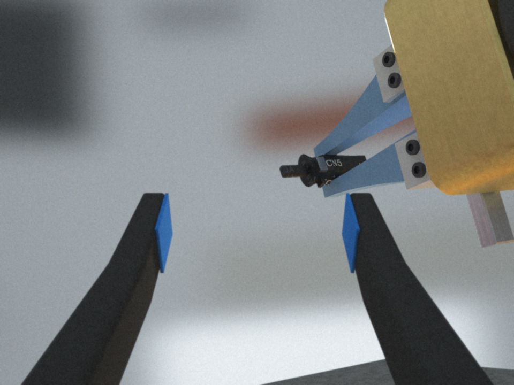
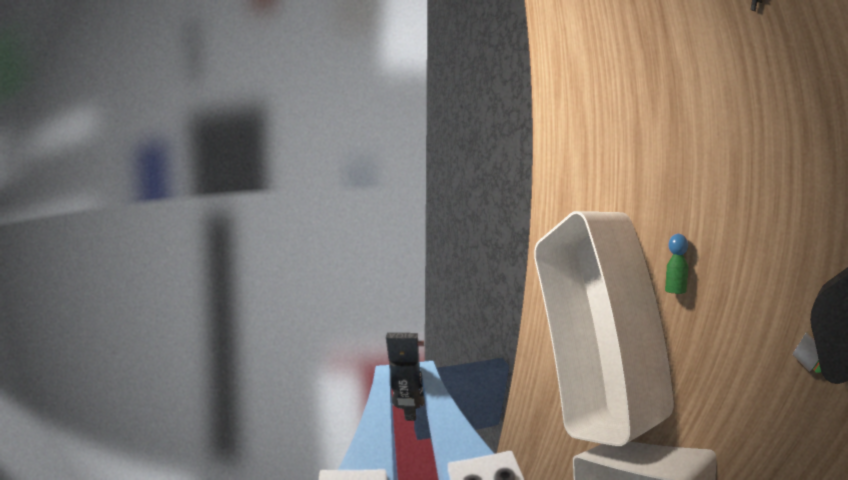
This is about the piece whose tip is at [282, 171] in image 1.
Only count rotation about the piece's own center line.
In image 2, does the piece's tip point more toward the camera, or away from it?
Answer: Away
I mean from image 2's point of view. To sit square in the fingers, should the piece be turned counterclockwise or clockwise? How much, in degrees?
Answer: 11 degrees counterclockwise
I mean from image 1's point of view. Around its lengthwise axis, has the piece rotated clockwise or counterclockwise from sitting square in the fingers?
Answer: Counterclockwise
